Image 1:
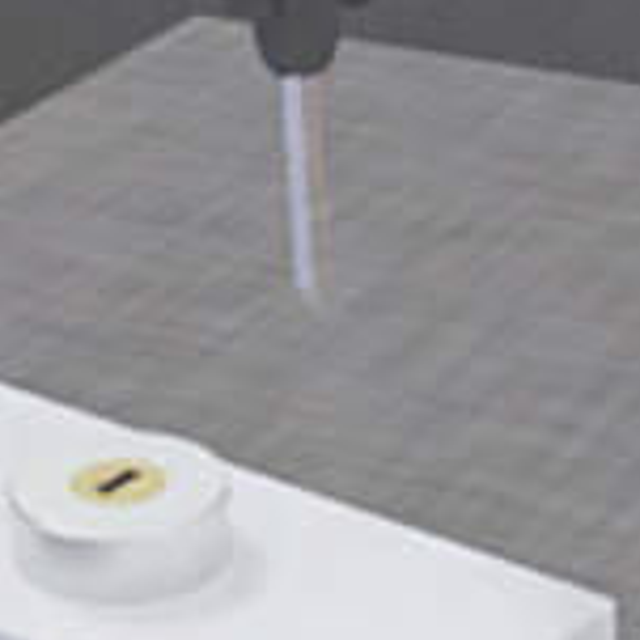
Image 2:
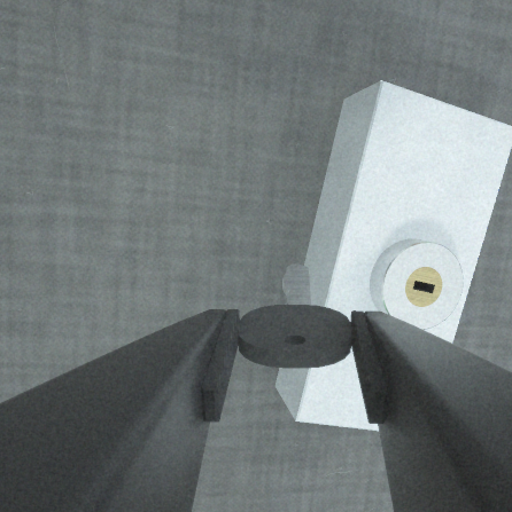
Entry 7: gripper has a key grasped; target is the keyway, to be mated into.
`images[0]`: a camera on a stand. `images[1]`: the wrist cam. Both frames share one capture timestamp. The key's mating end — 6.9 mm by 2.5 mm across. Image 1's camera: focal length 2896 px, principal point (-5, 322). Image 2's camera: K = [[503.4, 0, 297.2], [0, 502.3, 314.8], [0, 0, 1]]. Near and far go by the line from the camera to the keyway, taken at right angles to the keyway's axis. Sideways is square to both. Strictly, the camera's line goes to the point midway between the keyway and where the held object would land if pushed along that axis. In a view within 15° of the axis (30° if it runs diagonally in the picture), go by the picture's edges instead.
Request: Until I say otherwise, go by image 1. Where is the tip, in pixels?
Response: (317, 303)

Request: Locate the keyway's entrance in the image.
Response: (117, 482)

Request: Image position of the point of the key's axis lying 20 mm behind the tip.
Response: (307, 158)

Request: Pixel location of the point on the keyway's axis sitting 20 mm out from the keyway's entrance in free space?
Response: (109, 341)

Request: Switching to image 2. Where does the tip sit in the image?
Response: (295, 268)

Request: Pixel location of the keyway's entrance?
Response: (423, 287)

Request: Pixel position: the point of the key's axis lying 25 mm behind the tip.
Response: (295, 301)

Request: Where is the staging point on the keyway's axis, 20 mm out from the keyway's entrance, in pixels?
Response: (459, 299)

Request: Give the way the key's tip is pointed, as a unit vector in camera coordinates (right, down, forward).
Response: [0.00, -0.39, 0.92]

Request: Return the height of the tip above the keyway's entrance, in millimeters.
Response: 7.8

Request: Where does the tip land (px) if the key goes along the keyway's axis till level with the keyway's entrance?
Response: (288, 264)

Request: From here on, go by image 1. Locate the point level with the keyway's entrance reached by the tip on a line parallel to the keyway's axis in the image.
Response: (318, 355)

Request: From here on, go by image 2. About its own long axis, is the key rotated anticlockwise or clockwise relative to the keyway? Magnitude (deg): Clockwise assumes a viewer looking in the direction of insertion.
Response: 14 deg anticlockwise

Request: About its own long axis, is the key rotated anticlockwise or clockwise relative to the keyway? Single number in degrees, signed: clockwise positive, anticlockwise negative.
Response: -14

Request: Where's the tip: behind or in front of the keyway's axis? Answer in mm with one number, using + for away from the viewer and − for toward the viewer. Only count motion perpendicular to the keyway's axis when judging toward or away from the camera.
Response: -43.5

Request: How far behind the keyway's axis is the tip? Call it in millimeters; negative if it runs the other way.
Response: -43.5

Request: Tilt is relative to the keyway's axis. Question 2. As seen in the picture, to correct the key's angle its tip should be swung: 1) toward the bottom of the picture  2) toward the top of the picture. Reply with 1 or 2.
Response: 1

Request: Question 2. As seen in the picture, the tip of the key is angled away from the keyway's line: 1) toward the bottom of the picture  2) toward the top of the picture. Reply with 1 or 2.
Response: 2

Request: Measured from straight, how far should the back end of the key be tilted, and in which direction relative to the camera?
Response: 10°, away from the camera

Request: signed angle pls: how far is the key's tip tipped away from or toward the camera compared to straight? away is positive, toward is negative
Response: +10°

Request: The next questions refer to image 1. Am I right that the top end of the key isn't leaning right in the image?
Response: Yes

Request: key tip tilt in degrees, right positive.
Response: 2

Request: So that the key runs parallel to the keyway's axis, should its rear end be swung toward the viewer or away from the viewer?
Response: toward

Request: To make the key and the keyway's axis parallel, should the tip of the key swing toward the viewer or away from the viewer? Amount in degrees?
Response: 17 deg away
